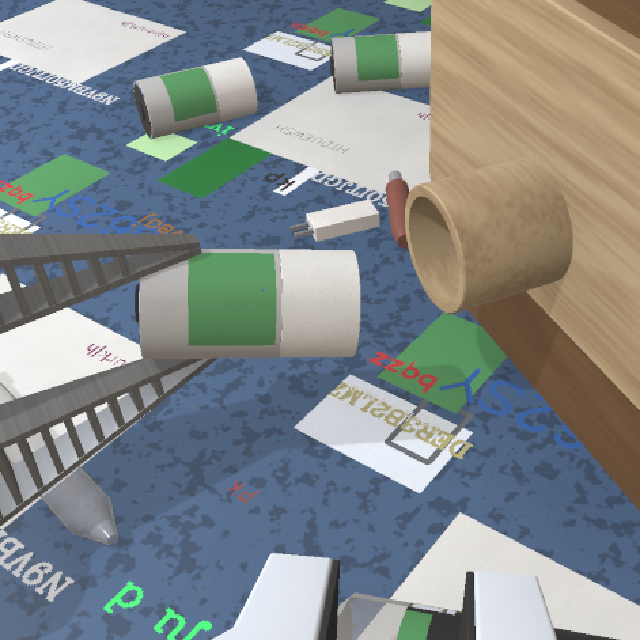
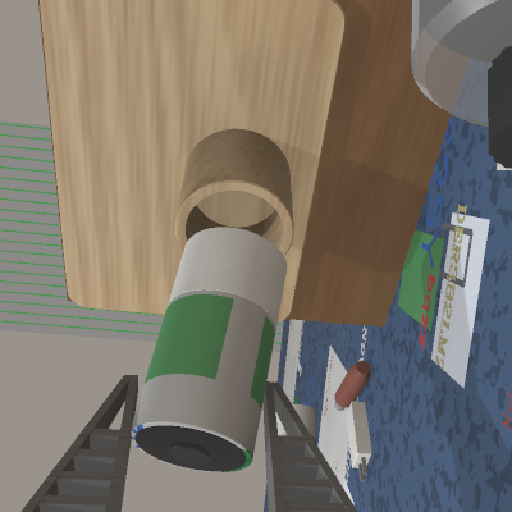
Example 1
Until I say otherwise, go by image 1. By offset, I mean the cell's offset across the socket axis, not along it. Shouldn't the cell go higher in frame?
Yes
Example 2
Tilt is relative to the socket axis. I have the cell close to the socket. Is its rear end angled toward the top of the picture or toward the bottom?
Top
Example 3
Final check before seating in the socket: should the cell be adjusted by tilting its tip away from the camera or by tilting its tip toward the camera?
It should be adjusted by tilting its tip 7.8° away from the camera.
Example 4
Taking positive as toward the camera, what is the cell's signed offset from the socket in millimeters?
+8.4 mm
